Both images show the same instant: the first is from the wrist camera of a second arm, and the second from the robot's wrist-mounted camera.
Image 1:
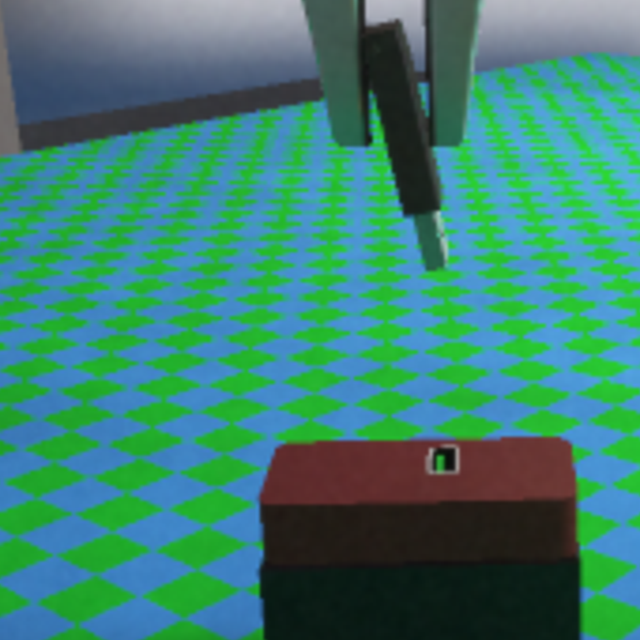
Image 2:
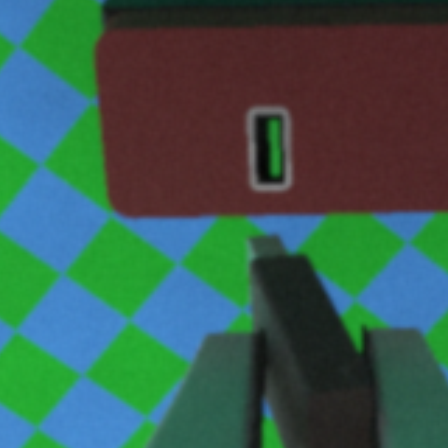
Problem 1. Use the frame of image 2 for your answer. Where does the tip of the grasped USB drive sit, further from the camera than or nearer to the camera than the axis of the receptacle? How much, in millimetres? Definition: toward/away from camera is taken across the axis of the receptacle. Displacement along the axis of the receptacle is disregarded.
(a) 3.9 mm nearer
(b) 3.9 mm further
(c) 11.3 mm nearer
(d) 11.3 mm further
b
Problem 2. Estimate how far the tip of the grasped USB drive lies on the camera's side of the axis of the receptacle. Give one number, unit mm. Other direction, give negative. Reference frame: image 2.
-3.9
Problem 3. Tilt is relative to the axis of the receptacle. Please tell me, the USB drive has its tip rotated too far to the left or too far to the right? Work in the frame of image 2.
Too far to the left.
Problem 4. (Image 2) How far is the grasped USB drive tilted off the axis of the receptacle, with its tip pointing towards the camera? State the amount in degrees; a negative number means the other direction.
-2
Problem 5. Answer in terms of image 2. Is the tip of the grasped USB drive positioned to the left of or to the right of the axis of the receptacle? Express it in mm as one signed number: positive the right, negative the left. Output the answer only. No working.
0.4
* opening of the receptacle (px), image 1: [443, 460]
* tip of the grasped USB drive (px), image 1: [437, 261]
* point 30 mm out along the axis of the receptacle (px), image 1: [439, 325]
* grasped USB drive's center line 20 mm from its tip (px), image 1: [414, 166]
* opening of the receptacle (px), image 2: [269, 149]
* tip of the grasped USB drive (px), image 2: [264, 275]
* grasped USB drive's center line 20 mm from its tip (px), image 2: [291, 337]
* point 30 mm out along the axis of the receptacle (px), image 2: [265, 215]
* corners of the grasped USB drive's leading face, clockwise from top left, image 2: [246, 236], [279, 233], [282, 313], [250, 317]
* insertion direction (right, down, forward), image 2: [-0.06, -0.41, 0.91]
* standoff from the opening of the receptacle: 42.2 mm
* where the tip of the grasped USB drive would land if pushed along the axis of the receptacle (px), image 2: [270, 171]
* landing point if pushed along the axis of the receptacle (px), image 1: [444, 453]
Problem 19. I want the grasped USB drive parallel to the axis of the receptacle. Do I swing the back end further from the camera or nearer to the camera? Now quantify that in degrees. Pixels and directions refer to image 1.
1° further
